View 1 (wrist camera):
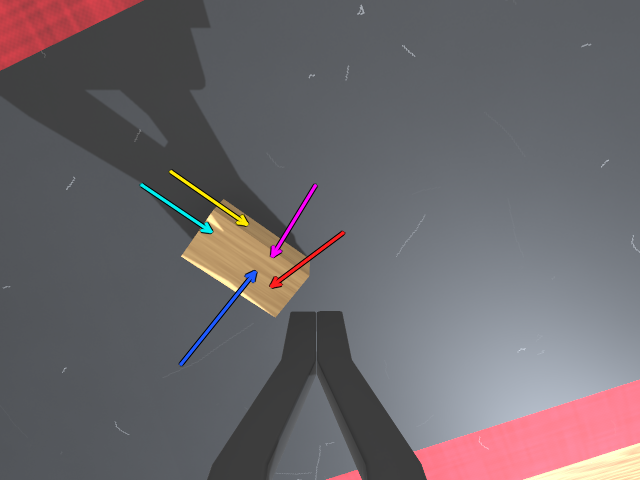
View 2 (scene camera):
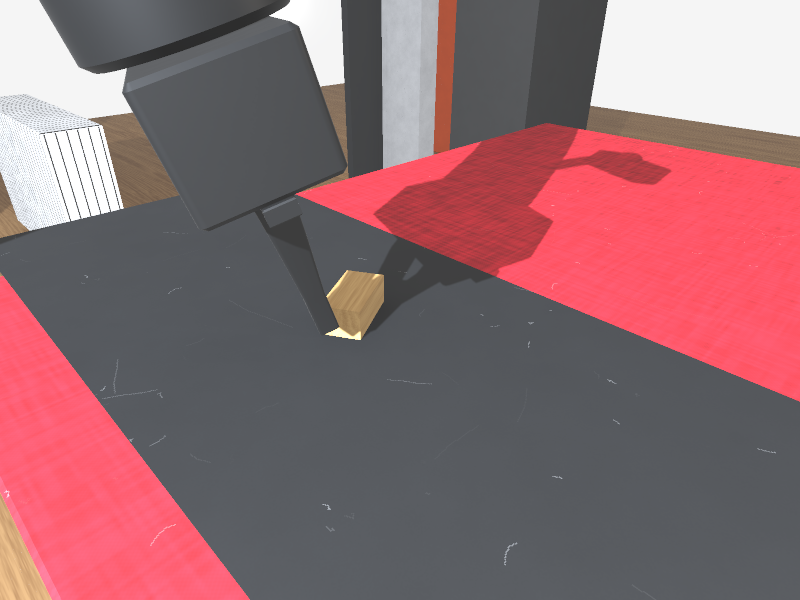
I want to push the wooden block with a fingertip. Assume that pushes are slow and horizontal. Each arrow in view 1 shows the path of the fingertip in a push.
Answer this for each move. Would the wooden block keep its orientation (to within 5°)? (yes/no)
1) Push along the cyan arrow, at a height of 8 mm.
yes
